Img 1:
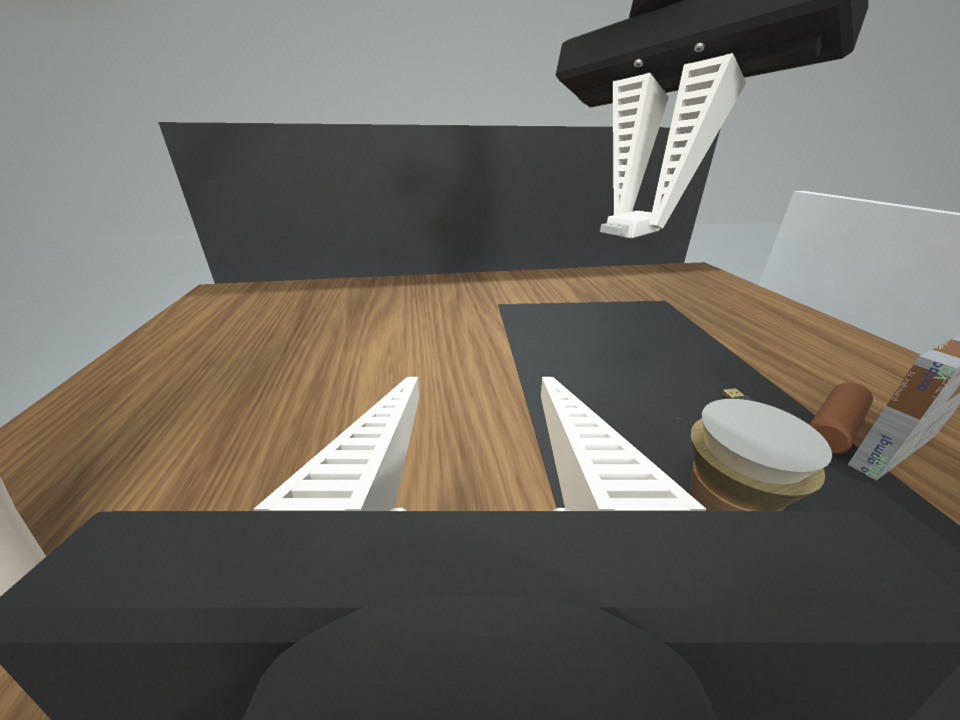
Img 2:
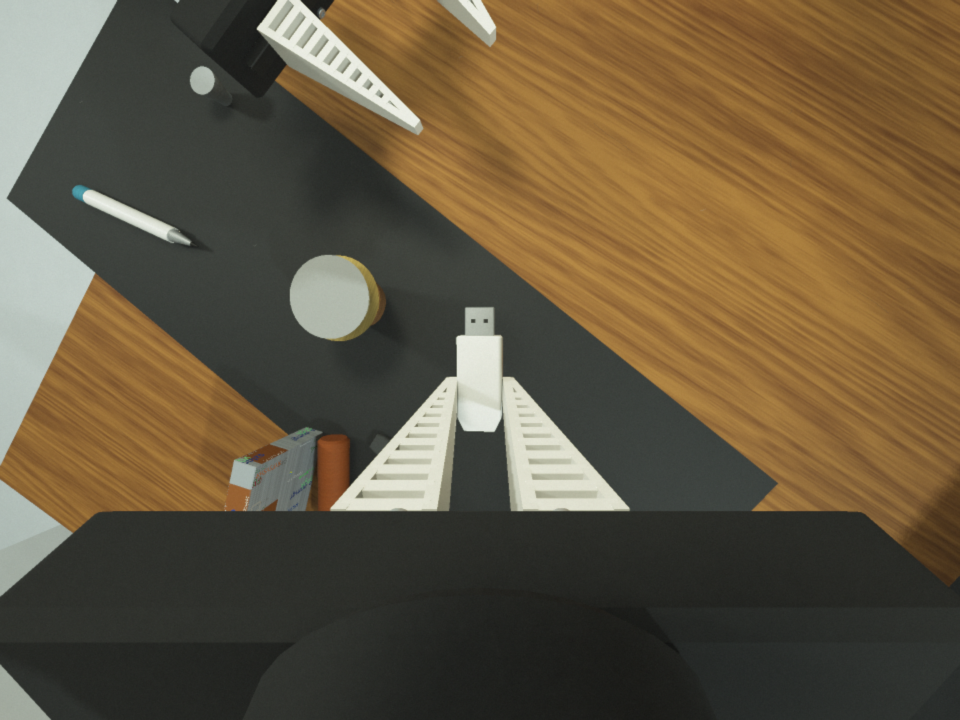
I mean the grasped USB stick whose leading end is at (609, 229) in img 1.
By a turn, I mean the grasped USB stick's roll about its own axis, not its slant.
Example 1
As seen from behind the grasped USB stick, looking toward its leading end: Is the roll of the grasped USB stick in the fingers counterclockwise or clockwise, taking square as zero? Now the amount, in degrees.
Counterclockwise, 6°
